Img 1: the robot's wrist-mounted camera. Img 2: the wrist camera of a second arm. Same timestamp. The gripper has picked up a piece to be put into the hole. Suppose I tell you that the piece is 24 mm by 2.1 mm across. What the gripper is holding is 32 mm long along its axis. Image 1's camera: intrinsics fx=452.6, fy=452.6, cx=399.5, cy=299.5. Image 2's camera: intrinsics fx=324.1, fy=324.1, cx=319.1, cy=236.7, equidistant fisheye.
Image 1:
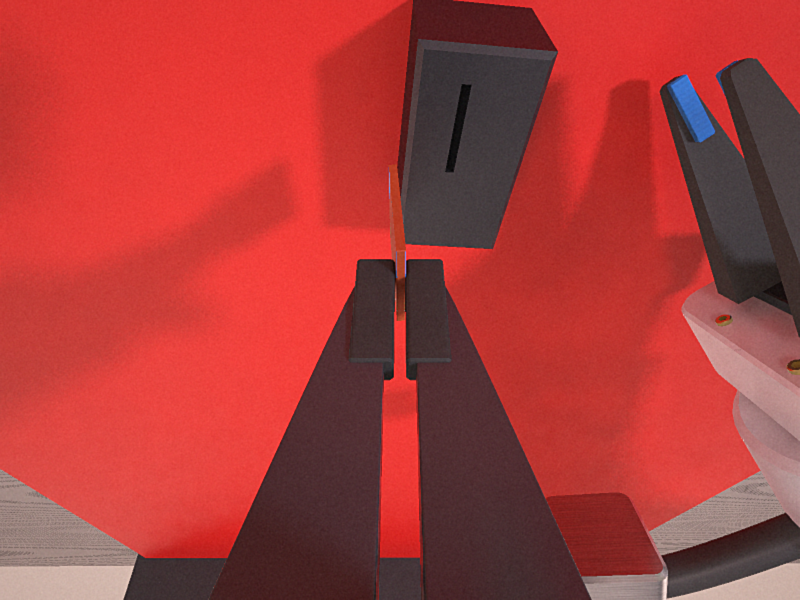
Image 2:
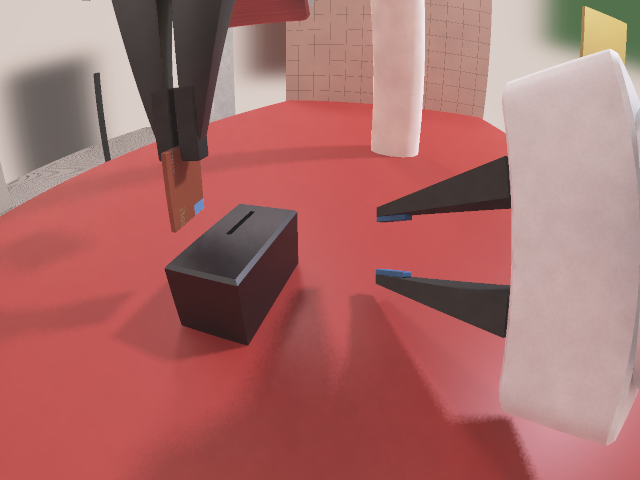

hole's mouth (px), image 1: (457, 131)
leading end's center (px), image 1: (393, 202)
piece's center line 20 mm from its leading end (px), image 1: (397, 252)
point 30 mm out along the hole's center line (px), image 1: (470, 203)
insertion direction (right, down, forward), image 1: [-0.02, -0.76, 0.65]
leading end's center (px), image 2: (188, 219)
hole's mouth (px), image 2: (241, 222)
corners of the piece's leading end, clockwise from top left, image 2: (171, 232), (200, 207), (204, 208), (176, 233)
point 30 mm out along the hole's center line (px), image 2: (235, 157)
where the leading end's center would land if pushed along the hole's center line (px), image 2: (191, 235)
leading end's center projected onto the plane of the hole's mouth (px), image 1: (393, 185)
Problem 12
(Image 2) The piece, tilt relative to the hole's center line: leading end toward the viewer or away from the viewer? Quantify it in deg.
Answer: away, 2°
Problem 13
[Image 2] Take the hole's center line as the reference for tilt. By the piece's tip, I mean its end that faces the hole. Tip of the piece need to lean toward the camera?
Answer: Yes
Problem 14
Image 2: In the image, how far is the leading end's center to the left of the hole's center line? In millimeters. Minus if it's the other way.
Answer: 22.8
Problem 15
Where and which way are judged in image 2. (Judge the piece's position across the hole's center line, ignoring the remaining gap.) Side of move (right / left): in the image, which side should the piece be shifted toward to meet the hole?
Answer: Right
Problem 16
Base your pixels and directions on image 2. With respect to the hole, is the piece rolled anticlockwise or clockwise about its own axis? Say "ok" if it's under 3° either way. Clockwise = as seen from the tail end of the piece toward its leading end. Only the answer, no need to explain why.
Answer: anticlockwise
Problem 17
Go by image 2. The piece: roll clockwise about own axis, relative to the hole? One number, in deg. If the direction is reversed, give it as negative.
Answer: -5
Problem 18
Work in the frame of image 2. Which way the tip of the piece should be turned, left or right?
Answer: It should be turned to the right.
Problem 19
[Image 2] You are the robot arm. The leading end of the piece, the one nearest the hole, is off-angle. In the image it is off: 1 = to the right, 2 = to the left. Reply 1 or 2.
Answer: 2
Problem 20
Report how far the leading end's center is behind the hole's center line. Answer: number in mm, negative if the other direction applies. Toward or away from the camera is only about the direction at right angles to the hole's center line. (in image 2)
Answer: -5.7
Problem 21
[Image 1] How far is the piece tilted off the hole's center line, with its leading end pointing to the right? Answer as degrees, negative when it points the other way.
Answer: -3
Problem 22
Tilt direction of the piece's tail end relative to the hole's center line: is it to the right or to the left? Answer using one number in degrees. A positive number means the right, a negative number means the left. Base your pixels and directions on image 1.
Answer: 3
